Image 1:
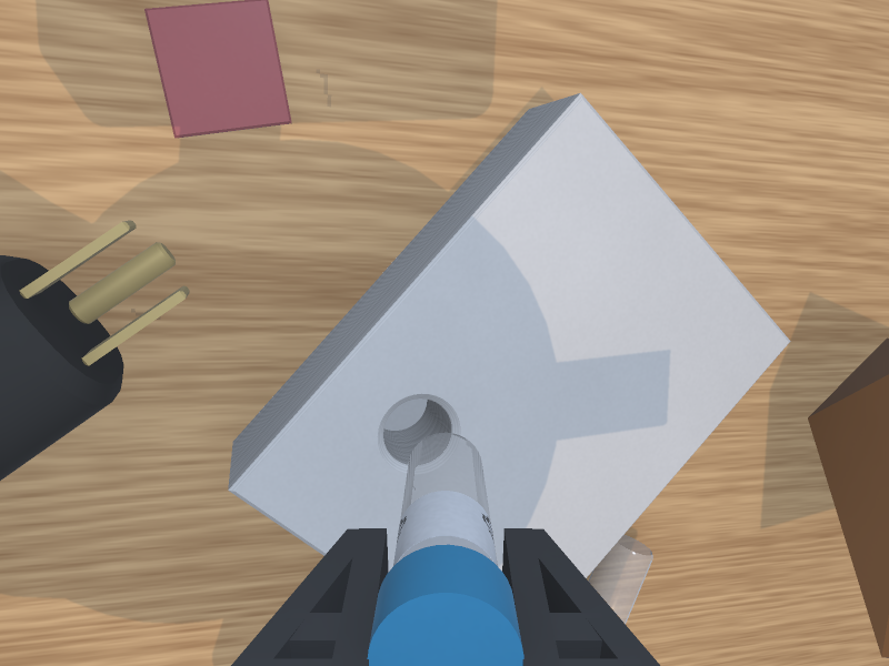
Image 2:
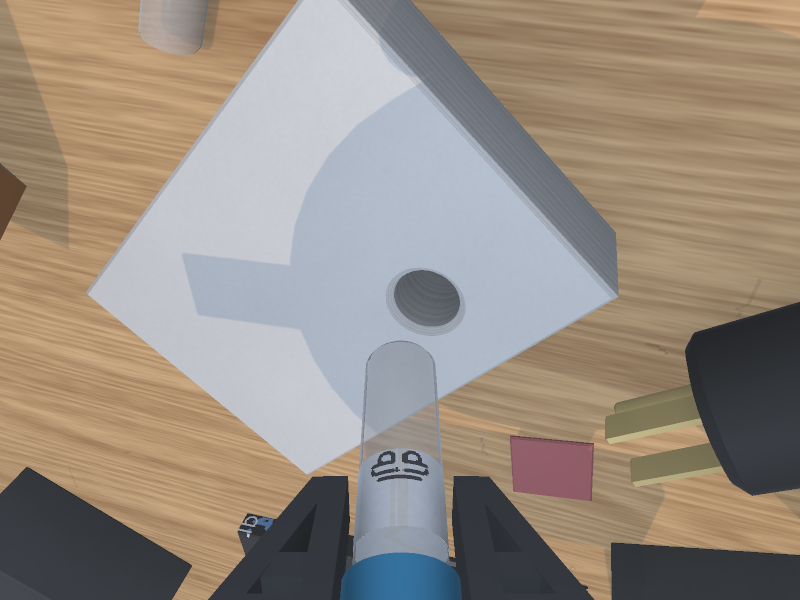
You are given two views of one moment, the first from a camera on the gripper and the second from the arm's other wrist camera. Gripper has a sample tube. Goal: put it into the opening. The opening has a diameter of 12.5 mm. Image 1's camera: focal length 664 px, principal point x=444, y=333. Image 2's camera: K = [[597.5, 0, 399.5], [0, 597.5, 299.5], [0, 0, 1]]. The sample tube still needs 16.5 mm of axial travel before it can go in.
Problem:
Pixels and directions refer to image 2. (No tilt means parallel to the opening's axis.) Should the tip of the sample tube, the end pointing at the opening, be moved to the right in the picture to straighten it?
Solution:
Yes

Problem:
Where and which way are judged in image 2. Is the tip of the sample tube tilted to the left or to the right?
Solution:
The tip is tilted to the left.

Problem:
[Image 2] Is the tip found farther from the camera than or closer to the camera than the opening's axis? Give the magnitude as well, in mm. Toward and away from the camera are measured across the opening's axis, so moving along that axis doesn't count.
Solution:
1.0 mm farther

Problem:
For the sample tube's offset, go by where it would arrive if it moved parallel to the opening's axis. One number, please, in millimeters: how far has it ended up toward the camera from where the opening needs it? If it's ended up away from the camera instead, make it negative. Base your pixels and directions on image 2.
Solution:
-1.0 mm

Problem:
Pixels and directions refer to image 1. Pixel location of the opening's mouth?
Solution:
x=419, y=434

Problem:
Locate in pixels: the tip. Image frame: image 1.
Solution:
x=445, y=465

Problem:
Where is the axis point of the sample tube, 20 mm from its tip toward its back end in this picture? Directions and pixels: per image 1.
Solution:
x=445, y=527

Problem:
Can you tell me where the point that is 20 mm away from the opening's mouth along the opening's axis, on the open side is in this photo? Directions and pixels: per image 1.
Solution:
x=451, y=481

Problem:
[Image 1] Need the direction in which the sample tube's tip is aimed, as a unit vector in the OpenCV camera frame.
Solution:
[0.00, -0.18, 0.98]

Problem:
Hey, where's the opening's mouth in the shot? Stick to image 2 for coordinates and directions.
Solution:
x=424, y=302

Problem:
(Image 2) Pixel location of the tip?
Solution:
x=400, y=364

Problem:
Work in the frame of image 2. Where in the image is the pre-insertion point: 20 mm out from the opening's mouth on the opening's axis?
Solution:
x=395, y=373

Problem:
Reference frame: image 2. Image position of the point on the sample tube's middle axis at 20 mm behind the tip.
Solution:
x=400, y=464

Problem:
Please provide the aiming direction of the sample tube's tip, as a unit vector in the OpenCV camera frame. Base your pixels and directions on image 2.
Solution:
[0.00, -0.59, 0.81]

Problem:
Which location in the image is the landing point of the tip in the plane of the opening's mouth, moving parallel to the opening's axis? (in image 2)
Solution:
x=424, y=307

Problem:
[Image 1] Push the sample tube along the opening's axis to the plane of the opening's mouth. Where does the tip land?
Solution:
x=420, y=429
